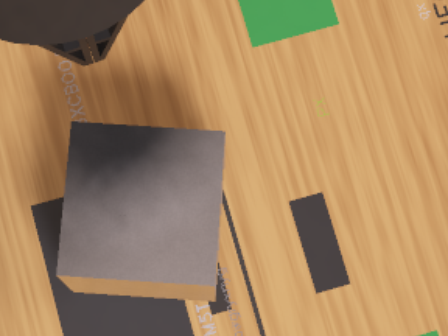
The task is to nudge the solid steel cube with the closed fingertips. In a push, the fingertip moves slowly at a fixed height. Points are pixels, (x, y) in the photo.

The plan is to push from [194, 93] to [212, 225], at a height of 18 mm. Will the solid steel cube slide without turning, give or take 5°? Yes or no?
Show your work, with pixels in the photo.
In the photo, it goes mostly down.
The center of mass is at [146, 215].
The push's line passes right of the center of mass.
Pushing down, right of the center of mass, turns it clockwise.
Answer: No
